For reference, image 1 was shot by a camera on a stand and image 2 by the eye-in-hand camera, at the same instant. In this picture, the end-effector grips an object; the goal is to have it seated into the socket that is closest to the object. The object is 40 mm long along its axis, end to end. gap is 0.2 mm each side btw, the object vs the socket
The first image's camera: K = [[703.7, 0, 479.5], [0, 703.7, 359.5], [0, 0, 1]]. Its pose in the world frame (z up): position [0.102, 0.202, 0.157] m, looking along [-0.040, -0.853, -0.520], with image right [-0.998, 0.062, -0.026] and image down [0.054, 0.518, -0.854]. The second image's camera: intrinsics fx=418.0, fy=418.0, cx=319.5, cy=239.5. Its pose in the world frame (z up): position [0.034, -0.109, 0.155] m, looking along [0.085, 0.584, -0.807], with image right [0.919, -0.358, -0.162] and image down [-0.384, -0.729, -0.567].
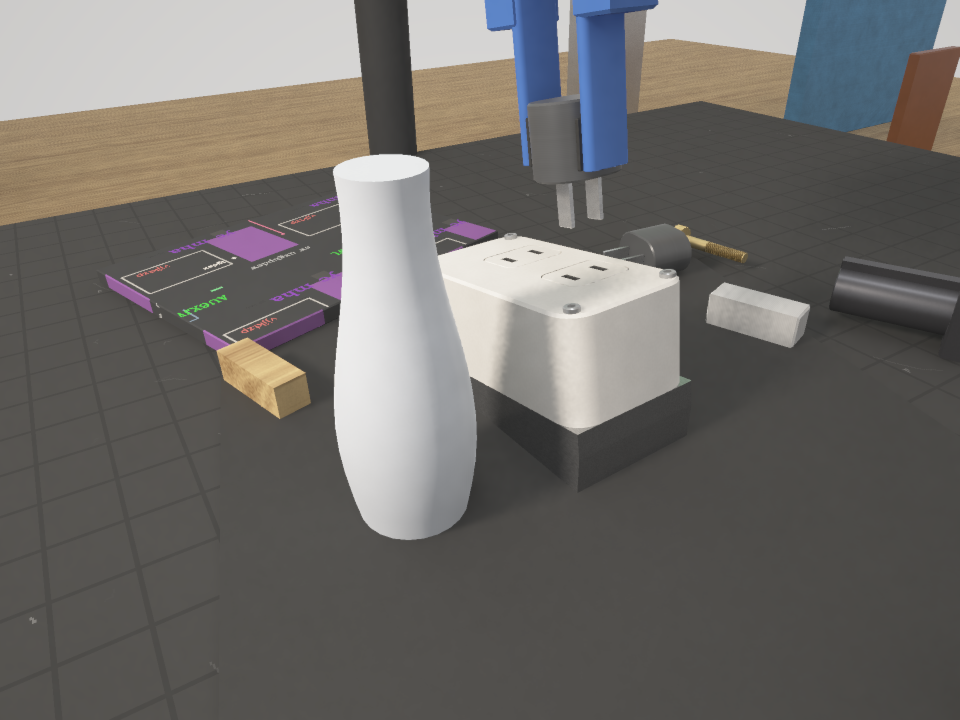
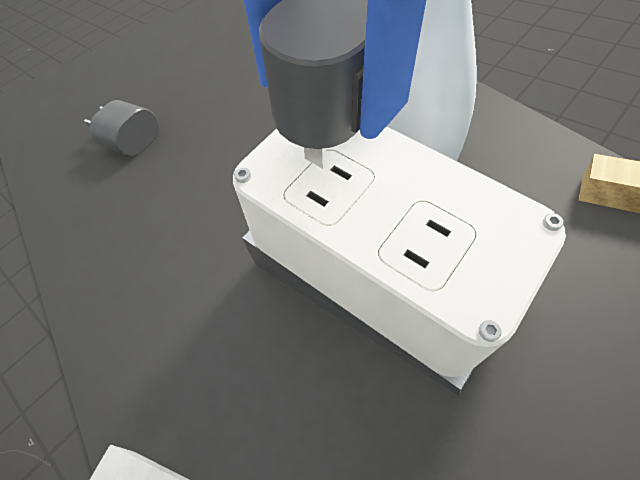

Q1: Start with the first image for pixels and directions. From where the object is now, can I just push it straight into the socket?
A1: Yes. It's lined up and straight, so guide it straight in.
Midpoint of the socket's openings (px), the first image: (584, 272)
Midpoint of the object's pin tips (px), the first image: (581, 223)
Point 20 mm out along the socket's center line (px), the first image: (581, 215)
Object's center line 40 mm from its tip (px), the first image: (572, 97)
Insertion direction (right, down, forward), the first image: [0.11, 0.91, 0.40]
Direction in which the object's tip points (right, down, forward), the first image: [0.12, 0.91, 0.39]
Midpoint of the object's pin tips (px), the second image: (328, 148)
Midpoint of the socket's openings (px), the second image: (329, 185)
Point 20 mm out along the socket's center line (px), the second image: (328, 142)
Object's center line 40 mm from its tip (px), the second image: (327, 14)
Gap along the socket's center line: 17 mm
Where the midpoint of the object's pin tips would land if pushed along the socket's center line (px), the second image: (329, 185)
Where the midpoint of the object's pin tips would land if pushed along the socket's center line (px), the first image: (584, 272)
